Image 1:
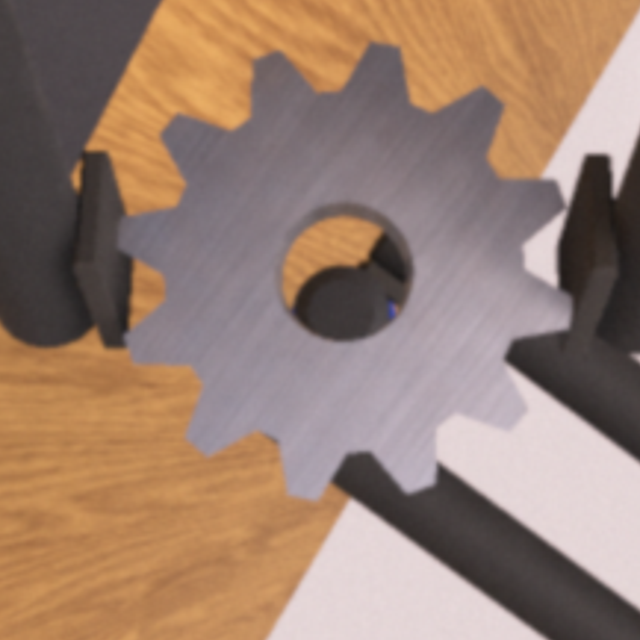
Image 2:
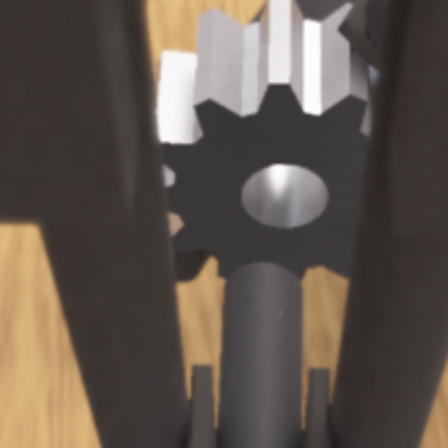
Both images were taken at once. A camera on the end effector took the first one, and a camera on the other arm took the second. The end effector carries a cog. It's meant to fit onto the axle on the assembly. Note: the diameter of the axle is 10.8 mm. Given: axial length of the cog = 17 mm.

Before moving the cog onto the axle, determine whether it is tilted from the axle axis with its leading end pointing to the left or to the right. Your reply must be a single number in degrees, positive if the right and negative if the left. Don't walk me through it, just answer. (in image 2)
0

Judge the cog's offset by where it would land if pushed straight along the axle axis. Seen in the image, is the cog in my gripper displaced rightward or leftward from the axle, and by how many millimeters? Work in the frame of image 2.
Rightward, 3 mm

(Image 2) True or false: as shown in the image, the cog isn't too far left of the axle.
True

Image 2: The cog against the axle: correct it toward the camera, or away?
toward the camera
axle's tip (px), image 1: [341, 312]
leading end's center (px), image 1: [344, 279]
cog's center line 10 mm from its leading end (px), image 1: [344, 275]
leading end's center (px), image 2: [284, 197]
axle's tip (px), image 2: [263, 280]
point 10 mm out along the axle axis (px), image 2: [264, 223]
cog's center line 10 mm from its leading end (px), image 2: [285, 145]
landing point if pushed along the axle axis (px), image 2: [283, 288]
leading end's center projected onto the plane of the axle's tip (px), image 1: [344, 284]
